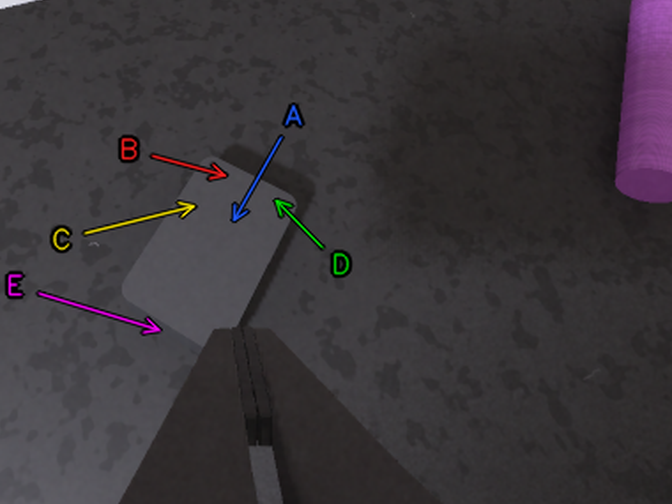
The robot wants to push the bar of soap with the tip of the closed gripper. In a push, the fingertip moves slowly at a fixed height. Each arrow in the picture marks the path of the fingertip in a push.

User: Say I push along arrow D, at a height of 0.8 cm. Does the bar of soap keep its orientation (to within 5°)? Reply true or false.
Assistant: false
